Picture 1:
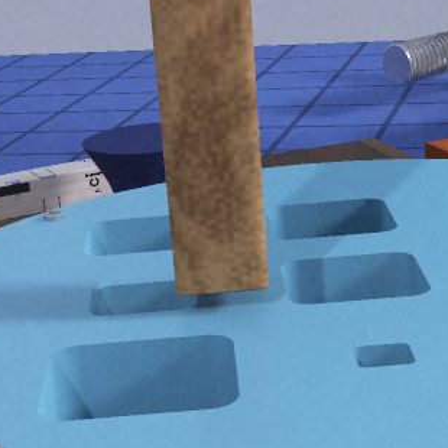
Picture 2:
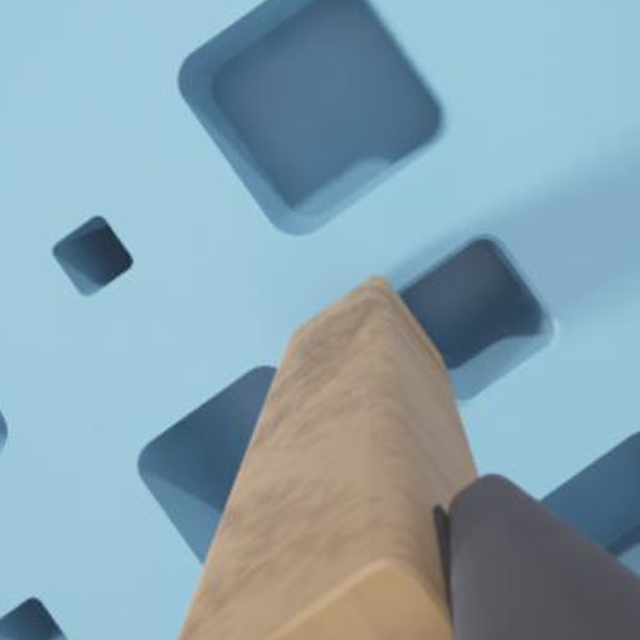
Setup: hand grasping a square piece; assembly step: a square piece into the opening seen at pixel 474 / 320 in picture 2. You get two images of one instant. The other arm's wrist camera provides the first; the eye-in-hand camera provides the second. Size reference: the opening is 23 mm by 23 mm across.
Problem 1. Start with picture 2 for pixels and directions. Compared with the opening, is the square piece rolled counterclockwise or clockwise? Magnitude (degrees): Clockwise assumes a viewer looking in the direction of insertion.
0 deg

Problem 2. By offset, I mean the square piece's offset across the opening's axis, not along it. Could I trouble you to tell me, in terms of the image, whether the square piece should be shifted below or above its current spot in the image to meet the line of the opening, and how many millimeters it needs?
Above, 4 mm

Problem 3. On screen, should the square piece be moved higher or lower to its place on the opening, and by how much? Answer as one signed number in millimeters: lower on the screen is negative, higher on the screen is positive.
+4 mm

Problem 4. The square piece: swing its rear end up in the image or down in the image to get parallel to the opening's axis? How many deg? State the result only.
0 deg

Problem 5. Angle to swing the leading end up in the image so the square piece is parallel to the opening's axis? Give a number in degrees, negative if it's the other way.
0
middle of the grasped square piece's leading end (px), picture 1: [221, 278]
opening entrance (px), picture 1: [143, 294]
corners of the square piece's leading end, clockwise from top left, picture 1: [177, 268], [261, 261], [267, 289], [178, 296]
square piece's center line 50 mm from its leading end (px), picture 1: [203, 55]
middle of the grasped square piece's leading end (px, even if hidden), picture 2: [366, 351]
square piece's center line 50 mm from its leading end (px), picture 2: [364, 449]
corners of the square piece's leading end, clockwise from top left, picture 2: [286, 338], [379, 272], [445, 364], [352, 430]
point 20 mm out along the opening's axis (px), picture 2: [487, 346]
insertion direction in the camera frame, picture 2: [0.00, 0.00, 1.00]
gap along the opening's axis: 5 mm
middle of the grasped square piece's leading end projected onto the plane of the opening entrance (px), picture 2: [366, 344]
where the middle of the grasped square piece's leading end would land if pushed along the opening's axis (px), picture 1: [222, 299]

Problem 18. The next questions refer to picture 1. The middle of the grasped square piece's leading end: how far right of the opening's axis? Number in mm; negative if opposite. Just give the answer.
+18

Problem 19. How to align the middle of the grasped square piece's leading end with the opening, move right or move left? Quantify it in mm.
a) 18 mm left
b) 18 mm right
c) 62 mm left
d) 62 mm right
a
